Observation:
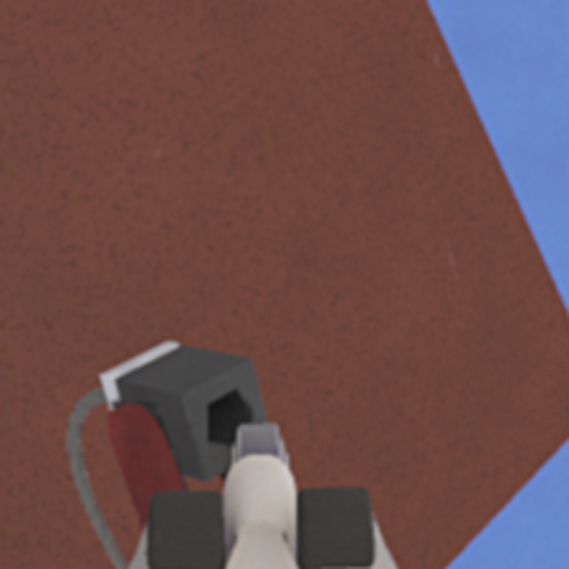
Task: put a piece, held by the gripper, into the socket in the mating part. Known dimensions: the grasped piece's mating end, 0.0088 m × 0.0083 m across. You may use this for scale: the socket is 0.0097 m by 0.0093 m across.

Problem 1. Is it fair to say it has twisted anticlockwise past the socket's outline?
No
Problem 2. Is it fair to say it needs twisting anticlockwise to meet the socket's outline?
Yes
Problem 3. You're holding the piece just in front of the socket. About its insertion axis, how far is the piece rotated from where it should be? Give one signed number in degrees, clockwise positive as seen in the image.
+13°
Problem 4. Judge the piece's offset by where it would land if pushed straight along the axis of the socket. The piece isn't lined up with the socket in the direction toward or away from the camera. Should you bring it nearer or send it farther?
Nearer
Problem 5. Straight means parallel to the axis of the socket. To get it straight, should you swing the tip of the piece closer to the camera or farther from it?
closer
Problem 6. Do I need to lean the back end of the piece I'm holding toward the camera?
No.
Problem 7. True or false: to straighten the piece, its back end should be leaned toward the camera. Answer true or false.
false
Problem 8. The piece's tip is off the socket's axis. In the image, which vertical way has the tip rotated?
Up
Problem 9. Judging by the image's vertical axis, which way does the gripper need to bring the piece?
Up
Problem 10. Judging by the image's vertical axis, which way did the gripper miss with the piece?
Down
